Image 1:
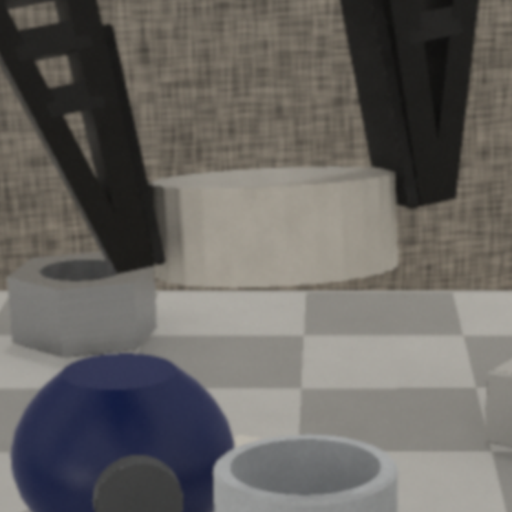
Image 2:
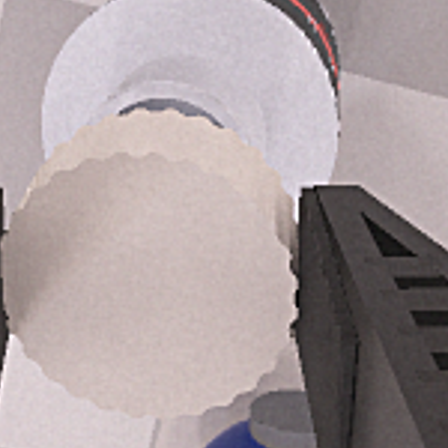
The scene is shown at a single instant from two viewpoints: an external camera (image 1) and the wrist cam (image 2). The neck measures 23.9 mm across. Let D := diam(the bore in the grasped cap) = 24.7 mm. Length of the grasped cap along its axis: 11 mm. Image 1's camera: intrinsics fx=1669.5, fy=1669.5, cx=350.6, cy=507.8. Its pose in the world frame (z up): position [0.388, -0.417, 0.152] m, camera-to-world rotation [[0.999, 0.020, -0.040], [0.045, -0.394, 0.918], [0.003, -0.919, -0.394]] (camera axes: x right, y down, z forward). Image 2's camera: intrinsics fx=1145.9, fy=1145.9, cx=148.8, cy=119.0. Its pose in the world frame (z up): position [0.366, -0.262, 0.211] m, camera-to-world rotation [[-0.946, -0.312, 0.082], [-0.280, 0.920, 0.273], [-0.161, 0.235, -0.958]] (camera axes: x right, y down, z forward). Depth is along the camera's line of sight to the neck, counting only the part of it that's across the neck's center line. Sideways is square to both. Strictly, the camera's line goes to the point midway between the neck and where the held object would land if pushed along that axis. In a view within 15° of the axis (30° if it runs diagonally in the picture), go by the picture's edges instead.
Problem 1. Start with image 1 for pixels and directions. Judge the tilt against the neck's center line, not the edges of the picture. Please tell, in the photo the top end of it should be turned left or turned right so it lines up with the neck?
right

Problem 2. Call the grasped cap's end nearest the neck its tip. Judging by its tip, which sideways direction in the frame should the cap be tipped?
Left

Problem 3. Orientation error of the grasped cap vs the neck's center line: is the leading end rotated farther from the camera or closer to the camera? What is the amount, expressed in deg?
Closer, 8 deg

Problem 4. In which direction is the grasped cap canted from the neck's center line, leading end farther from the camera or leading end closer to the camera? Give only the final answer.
Closer

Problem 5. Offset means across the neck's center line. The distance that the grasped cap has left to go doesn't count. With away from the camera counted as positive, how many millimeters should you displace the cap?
1.2 mm

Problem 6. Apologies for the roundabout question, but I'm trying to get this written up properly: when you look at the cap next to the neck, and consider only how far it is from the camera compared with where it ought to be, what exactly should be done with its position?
Move it farther from the camera

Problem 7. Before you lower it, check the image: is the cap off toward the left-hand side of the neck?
Yes

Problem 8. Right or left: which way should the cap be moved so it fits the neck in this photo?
right
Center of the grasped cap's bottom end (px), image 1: (276, 269)
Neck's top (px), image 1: (305, 465)
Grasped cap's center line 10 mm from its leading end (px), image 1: (272, 186)
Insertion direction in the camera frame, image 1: [0.00, 0.92, 0.39]
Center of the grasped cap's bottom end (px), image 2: (160, 238)
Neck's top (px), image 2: (164, 172)
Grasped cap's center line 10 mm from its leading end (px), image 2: (146, 286)
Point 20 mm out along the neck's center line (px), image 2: (138, 222)
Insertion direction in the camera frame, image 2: [0.16, -0.24, 0.96]
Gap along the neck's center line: 26.4 mm
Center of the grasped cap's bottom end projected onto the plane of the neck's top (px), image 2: (191, 169)
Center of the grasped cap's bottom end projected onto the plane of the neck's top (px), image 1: (279, 469)

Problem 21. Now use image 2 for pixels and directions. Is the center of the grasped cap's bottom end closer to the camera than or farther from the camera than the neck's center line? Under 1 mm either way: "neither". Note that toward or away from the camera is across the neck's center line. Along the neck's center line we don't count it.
Closer

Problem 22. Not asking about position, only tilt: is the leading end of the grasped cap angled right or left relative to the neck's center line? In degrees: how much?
Left, 4 deg
